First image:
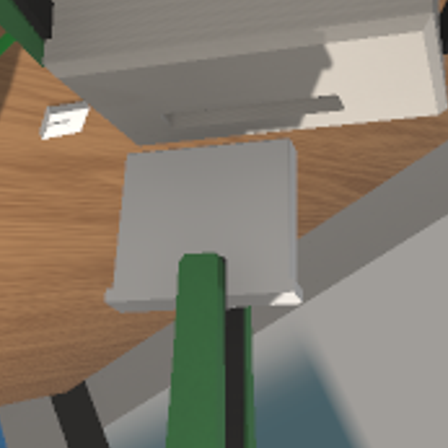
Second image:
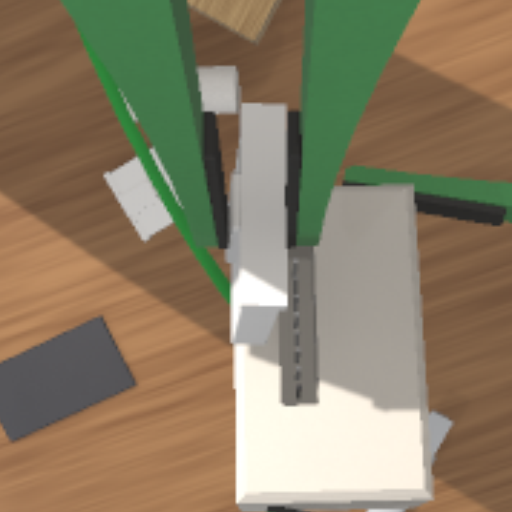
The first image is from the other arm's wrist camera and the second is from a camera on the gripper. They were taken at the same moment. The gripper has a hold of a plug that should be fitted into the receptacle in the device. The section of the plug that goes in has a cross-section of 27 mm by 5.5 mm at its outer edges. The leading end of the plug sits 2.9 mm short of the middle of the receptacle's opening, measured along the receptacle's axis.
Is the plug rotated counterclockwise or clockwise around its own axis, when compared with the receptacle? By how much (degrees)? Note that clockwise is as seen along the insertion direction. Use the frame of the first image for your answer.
Clockwise, 1°
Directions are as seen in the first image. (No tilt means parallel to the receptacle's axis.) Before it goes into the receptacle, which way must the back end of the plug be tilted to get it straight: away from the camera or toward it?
The back end must be tilted 6° away from the camera.
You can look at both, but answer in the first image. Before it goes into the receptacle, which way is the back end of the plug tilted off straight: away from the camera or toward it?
The back end is tilted 6° toward the camera.
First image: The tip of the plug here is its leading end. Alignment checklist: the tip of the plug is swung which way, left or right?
right
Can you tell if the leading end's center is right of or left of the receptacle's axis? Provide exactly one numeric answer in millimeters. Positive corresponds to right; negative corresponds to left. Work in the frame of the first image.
-6.1
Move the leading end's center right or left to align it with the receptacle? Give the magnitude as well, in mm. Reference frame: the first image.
Right, 6.1 mm
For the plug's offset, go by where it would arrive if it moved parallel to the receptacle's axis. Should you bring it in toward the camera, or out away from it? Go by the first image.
In toward the camera
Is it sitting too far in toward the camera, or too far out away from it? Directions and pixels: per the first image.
Too far out away from it
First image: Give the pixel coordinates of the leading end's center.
(211, 152)
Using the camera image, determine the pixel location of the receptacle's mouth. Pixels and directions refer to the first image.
(251, 112)
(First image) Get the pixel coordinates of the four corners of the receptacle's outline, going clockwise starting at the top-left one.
(158, 114), (338, 94), (345, 110), (173, 128)
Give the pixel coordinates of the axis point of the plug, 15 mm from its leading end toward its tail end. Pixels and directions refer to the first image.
(206, 241)
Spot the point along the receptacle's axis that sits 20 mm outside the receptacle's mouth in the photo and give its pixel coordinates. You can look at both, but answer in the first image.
(251, 242)
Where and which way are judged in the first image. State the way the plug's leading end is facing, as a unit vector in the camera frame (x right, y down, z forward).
[0.01, -0.90, 0.44]
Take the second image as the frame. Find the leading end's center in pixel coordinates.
(249, 262)
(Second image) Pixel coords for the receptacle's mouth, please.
(297, 320)
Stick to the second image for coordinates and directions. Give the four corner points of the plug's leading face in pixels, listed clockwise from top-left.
(232, 182), (266, 184), (266, 345), (231, 344)
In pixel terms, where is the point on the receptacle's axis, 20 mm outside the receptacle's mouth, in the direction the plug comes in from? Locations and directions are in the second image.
(301, 281)
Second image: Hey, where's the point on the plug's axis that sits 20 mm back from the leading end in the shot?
(260, 214)
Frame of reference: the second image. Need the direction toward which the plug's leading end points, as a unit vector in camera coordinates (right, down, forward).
[-0.11, 0.23, 0.97]
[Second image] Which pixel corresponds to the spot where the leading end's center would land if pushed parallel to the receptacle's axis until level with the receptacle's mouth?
(249, 268)
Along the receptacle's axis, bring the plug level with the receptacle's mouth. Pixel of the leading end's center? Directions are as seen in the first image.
(211, 135)
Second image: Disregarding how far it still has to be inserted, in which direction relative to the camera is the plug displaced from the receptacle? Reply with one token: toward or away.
away
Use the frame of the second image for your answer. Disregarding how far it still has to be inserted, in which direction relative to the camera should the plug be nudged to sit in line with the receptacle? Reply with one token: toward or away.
toward
